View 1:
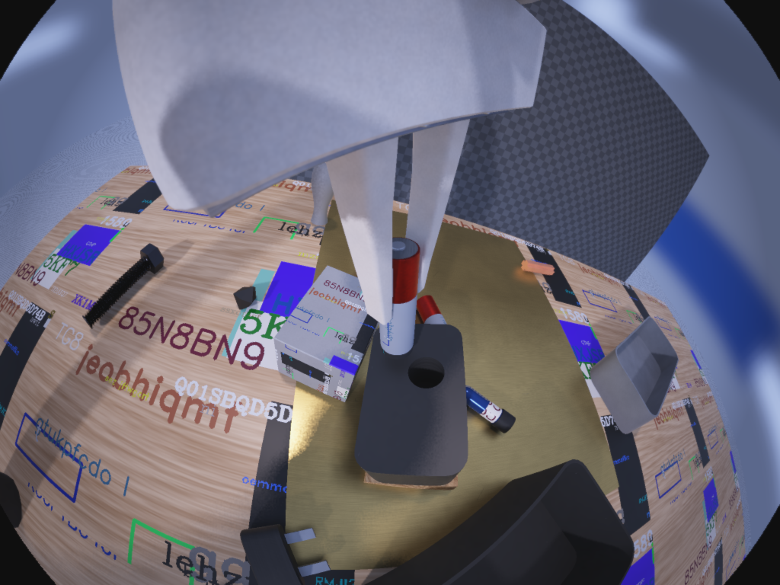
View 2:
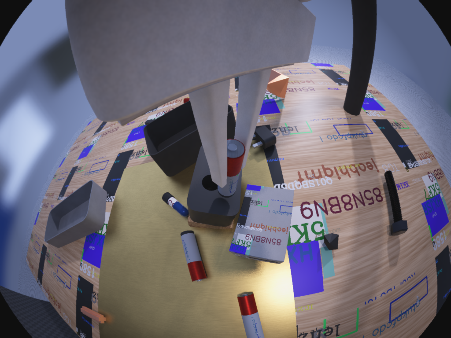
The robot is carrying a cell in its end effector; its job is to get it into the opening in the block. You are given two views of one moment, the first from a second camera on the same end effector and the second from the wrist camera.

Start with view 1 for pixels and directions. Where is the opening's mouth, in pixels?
[426, 372]
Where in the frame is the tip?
[396, 346]
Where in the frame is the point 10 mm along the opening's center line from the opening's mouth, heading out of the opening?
[426, 363]
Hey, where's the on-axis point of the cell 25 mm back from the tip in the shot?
[397, 316]
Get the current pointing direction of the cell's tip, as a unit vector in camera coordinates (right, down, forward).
[0.01, 0.75, 0.66]
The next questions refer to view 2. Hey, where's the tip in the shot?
[226, 189]
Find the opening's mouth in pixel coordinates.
[211, 182]
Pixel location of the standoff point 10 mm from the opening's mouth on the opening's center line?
[211, 177]
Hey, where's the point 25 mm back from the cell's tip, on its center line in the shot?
[228, 177]
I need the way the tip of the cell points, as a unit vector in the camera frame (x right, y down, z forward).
[-0.06, 0.54, 0.84]
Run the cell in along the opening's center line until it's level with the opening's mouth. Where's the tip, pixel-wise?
[225, 193]
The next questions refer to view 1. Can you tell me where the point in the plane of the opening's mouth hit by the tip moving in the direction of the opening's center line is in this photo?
[398, 355]
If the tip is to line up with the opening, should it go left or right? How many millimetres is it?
15.8 mm right
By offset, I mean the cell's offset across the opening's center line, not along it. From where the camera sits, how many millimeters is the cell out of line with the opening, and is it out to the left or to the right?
15.8 mm, to the left
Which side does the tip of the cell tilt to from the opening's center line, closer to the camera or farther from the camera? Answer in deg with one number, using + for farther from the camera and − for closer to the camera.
-2
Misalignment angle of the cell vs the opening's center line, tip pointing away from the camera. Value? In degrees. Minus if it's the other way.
-2
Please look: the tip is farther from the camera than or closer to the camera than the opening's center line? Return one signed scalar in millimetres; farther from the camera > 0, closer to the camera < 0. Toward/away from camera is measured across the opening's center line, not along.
12.6
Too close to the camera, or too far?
Too far.
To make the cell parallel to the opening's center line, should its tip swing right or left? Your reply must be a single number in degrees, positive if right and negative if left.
5
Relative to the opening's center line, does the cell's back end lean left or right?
Right
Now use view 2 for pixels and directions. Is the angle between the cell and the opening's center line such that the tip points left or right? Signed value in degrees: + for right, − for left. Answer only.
4
